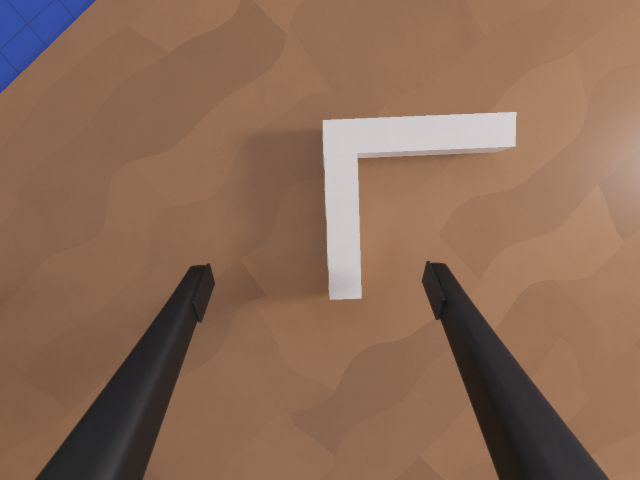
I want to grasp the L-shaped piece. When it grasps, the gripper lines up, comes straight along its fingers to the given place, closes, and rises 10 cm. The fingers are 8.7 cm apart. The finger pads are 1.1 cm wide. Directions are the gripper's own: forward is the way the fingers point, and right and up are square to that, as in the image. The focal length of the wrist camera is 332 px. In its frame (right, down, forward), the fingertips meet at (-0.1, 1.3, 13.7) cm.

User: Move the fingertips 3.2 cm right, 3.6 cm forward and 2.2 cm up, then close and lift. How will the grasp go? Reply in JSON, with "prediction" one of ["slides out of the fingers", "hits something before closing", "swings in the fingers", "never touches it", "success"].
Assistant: {"prediction": "success"}

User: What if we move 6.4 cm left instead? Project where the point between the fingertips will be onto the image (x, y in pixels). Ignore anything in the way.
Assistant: (163, 273)

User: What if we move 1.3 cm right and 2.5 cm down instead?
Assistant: (346, 312)

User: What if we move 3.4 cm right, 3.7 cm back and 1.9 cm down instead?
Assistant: (414, 380)

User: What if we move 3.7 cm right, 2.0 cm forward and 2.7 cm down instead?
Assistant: (391, 283)

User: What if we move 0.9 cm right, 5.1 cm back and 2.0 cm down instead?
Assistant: (347, 422)
